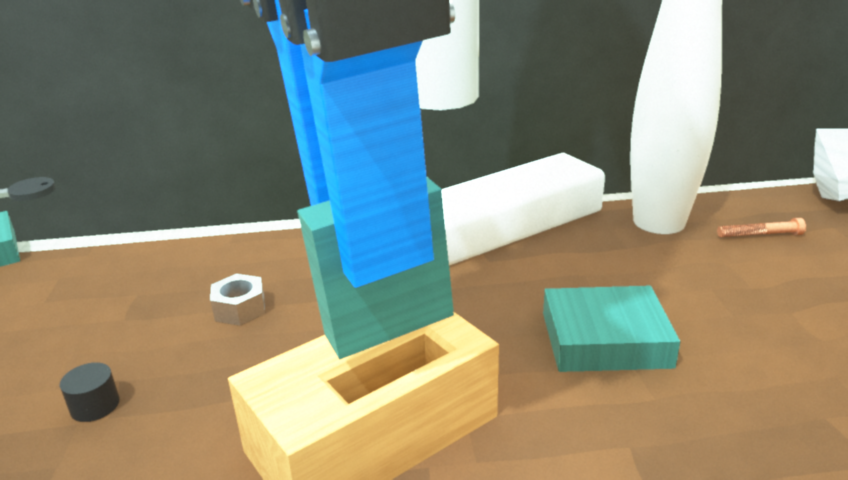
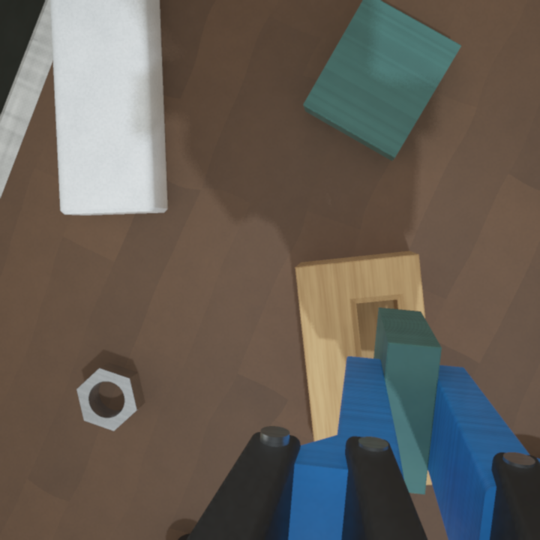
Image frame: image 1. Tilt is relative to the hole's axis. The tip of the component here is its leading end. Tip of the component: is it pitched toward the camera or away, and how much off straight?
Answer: Away, 2°
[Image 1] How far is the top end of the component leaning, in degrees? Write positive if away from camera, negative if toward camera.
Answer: -2°
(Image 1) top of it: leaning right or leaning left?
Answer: left
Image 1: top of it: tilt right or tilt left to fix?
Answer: right
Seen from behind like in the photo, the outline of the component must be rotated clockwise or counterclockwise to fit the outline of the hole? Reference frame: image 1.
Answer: counterclockwise
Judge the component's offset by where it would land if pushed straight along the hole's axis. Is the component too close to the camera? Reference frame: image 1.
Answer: Yes.
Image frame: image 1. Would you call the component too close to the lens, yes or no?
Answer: Yes
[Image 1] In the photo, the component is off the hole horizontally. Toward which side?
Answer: The right side
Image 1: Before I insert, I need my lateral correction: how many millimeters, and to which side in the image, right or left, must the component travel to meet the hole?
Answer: 1.0 mm, left
